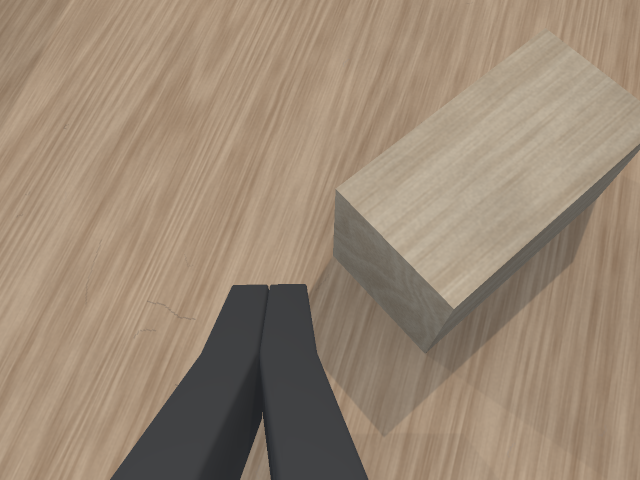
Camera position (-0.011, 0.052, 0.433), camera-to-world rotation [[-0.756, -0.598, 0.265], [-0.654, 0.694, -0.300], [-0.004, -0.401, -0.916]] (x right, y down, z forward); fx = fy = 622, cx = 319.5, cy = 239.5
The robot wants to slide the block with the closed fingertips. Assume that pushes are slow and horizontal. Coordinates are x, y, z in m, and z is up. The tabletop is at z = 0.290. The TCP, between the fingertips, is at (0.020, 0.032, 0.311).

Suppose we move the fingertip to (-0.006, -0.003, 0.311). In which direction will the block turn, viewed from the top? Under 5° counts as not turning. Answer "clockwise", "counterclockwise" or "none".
counterclockwise

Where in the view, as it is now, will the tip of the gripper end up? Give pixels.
(478, 272)

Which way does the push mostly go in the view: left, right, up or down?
right
